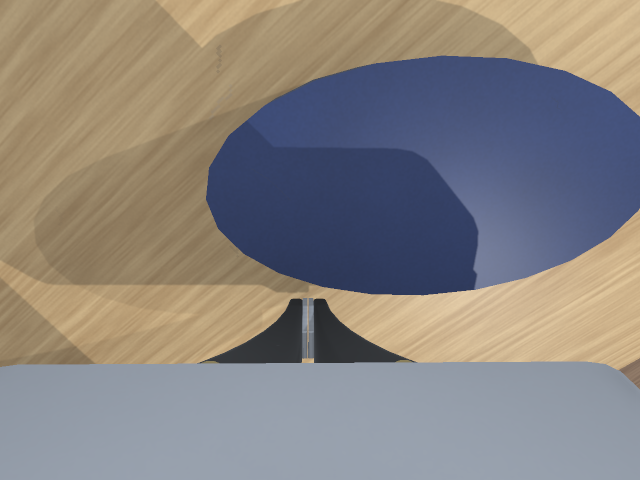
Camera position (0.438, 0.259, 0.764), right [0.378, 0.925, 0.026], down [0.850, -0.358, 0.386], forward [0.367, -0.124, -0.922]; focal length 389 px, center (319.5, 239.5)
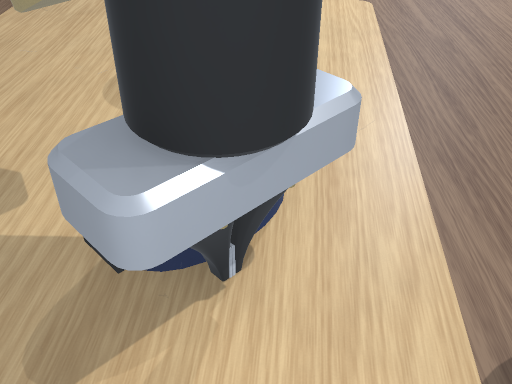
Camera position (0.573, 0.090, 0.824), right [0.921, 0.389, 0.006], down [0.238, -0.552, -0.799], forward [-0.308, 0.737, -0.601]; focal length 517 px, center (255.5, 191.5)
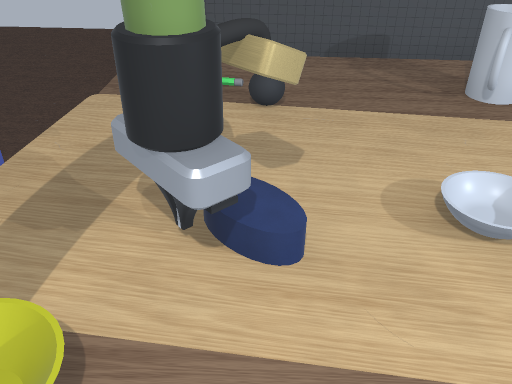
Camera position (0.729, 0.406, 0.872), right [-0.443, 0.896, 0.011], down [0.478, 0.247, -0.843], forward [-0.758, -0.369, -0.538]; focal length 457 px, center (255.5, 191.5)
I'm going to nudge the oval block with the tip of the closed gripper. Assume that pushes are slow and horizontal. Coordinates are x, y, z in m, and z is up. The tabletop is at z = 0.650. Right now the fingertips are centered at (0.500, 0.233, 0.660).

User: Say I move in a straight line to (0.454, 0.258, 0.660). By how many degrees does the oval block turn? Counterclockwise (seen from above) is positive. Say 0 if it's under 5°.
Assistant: -33

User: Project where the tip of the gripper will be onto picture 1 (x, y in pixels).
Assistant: (327, 141)
